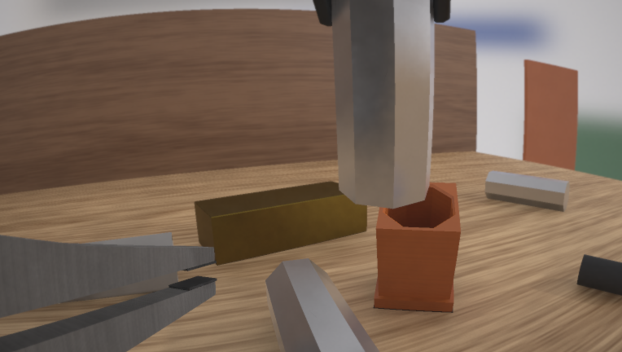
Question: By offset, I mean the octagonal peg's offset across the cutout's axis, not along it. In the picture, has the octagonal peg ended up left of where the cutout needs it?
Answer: Yes

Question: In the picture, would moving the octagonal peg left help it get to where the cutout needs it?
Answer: No

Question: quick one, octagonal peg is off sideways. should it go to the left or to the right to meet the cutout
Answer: to the right

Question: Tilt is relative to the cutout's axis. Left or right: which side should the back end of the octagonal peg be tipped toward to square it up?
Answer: Left

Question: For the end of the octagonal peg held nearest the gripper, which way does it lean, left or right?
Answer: right

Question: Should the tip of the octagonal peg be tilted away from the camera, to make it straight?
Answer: Yes

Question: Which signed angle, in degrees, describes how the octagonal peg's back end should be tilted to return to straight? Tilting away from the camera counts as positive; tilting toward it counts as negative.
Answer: -10.6°

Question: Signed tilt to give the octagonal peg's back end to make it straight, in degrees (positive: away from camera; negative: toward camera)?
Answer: -10.6°

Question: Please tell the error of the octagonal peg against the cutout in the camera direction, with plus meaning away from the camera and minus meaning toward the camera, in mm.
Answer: -27 mm

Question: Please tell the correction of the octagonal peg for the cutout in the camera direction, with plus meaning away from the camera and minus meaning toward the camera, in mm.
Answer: +27 mm
